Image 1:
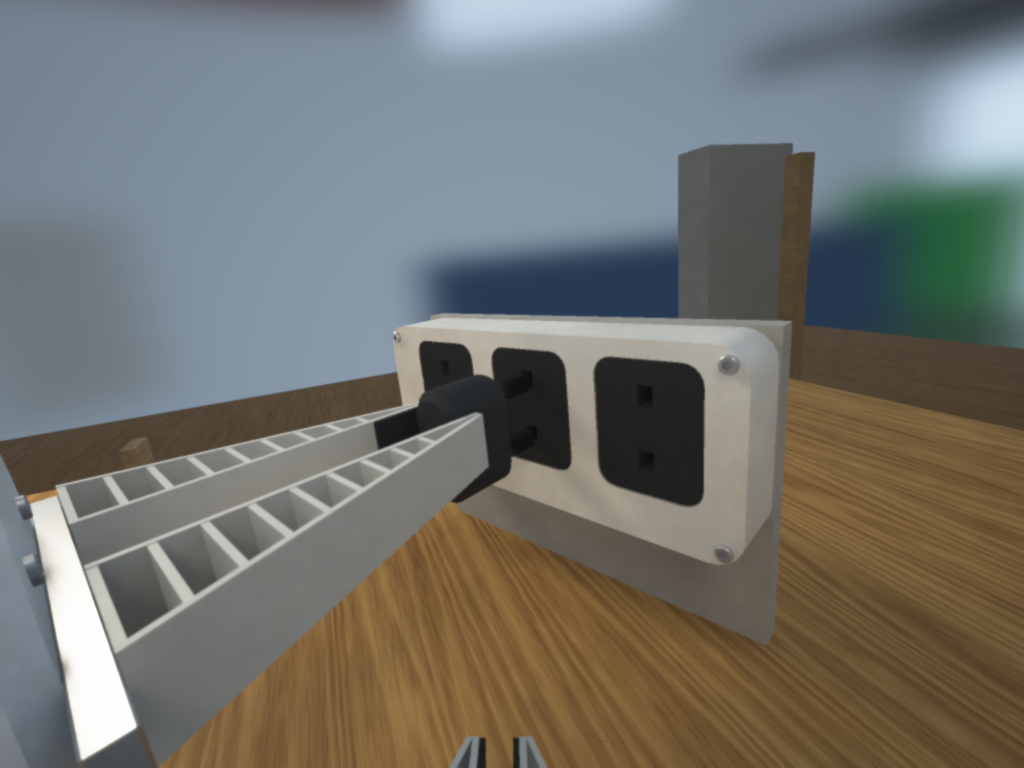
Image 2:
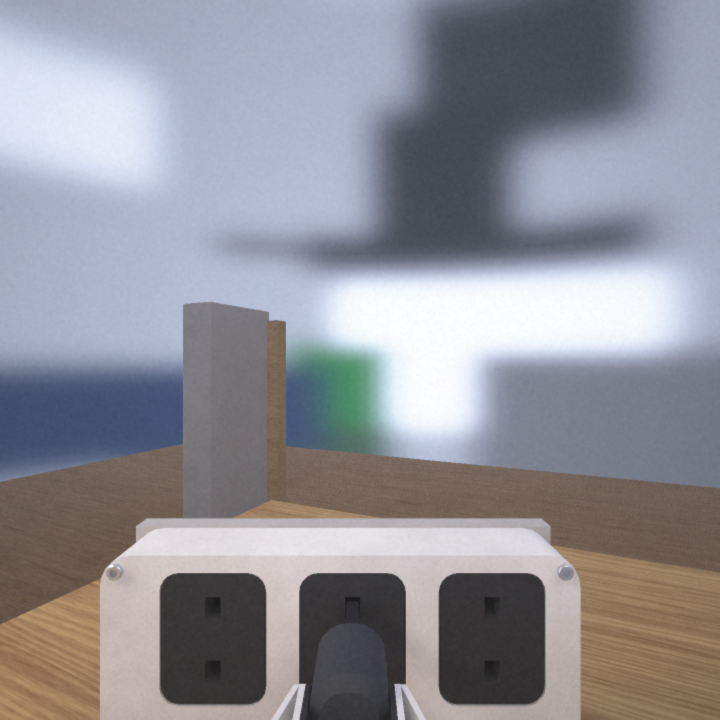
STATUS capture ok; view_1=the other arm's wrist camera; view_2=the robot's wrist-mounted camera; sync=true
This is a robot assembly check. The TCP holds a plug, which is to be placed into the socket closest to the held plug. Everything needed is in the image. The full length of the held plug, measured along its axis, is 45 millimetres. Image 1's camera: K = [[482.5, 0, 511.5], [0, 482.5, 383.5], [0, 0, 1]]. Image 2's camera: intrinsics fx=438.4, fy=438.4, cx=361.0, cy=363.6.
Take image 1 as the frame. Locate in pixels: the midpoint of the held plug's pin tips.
[528, 409]

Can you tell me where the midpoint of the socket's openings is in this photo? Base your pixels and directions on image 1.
[529, 408]

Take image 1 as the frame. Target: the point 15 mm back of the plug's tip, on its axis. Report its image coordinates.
[500, 421]

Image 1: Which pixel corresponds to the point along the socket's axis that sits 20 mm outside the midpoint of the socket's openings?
[492, 424]

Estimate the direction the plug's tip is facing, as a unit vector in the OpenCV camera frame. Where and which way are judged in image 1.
[0.68, -0.26, 0.69]

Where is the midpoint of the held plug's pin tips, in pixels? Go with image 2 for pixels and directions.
[352, 641]

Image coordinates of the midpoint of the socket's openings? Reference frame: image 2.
[352, 639]

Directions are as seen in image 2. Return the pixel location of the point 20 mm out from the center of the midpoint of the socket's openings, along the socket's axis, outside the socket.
[351, 681]

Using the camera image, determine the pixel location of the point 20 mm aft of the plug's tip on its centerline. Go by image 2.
[351, 684]

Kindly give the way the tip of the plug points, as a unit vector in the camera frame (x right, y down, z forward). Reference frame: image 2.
[0.00, 0.00, 1.00]

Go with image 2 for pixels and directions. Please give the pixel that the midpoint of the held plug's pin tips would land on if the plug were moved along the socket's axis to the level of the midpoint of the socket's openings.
[352, 640]

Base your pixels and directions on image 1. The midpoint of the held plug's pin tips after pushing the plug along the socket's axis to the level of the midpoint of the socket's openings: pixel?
[530, 408]

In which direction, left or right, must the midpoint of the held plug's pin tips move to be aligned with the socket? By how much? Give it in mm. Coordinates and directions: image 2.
0 mm

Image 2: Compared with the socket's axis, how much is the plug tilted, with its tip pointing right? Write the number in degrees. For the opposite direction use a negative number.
0

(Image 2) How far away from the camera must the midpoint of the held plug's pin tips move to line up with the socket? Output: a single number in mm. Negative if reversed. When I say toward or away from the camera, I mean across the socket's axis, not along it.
0
